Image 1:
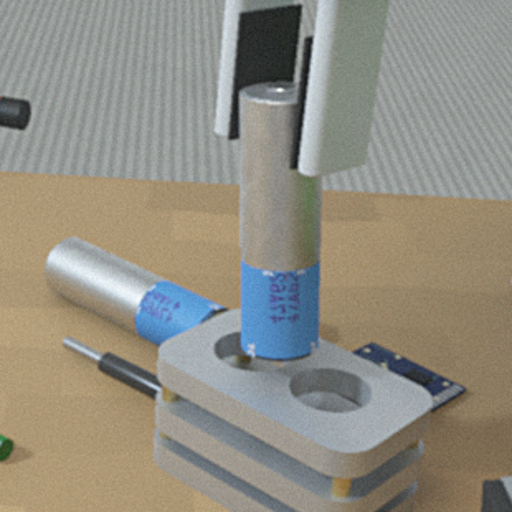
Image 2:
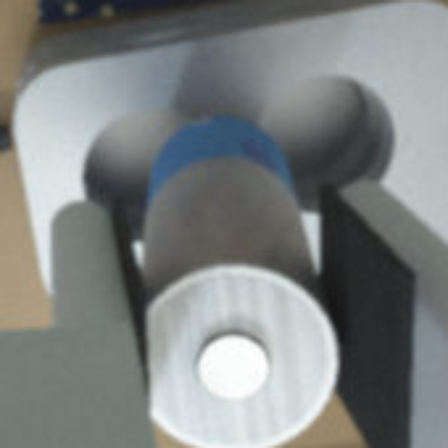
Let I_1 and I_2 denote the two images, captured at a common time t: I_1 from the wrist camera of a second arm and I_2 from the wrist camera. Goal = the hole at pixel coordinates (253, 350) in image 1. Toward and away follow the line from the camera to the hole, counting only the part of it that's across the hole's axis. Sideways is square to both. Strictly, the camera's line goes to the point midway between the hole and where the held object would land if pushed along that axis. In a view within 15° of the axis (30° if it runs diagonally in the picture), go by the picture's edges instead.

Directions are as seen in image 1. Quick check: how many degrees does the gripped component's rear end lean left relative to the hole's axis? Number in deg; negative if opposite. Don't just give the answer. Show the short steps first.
Leading end at (280, 345)
50 mm back along its center line: (281, 168)
If it were straight, that would be at (298, 174)
The difference has a component of 17.8 px left
At about 3.94 px/mm, that's 17.8 / 3.94 = 4.5 mm
Its rear end leans asin(4.5 / 50) = 5° that way, so its leading end points right
=> 5
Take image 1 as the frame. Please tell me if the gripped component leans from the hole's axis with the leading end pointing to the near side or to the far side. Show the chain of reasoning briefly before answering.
If it were straight, the gripped component would be seen about 60° from end-on
It's seen about 64° from end-on
Its rear end leans 64 - 60 = 4° to the far side, so its leading end points to the near side
=> near side
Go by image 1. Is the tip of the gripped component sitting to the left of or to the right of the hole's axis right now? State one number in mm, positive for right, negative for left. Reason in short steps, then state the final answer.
Leading end at (280, 345), hole at (253, 350)
Gap along the axis ≈ 6.4 mm
Pushed straight in, it lands at (277, 365)
Its miss has a component of 25.8 px right
Scale that way ≈ 3.61 px/mm
Offset = 25.8 / 3.61 = 7.1 mm
=> 7.1
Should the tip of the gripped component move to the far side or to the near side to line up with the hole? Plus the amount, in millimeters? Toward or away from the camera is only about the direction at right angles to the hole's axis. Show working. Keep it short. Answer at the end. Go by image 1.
Image 1: leading end at (280, 345), hole at (253, 350)
Image 2: leading end at (219, 182), hole at (152, 176)
Let g be the gap along the axis, d the offset away from image 1's camera, and s the offset to the right in image 1
s ≈ 7.2 mm
In image 1 it looks 2.1 mm out along the axis: 0.86 g + 0.5 d - 0.01 s = 2.1
In image 2 it looks 4.3 mm out along the axis: 0.26 g - 0.86 d - 0.44 s = 4.3
Solving: g = 6.4 mm, d = -6.7 mm
=> far side, 6.7 mm
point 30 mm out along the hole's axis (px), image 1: (262, 254)
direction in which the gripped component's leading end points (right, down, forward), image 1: [0.00, 0.91, 0.42]
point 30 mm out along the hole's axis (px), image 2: (170, 230)
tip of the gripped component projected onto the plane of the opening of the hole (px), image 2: (213, 172)
